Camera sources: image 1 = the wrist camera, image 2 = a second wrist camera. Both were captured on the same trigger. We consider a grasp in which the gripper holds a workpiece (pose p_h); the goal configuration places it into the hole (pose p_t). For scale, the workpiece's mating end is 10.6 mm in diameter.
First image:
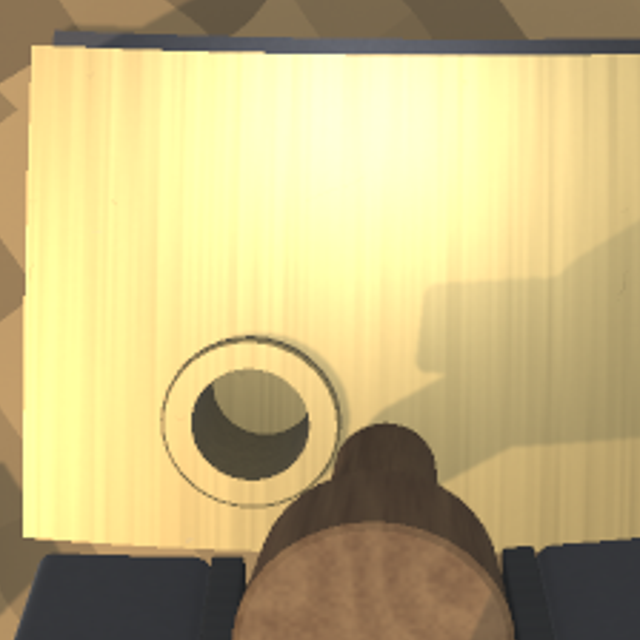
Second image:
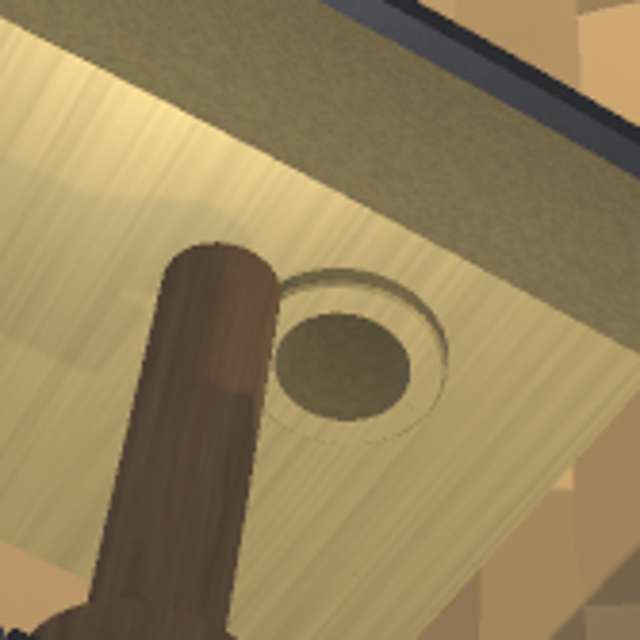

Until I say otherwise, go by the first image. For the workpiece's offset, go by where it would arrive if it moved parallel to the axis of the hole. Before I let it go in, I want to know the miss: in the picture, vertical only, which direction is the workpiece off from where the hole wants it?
Down
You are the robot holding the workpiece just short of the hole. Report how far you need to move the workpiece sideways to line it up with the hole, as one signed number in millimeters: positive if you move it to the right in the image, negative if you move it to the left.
-14.3 mm
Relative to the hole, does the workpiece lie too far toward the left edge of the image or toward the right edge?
It lies too far toward the right edge.
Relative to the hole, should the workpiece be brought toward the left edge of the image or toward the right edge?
It should be brought toward the left edge.
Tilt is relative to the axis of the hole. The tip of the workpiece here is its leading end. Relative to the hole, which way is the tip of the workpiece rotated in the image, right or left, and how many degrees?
Right, 1.6 degrees
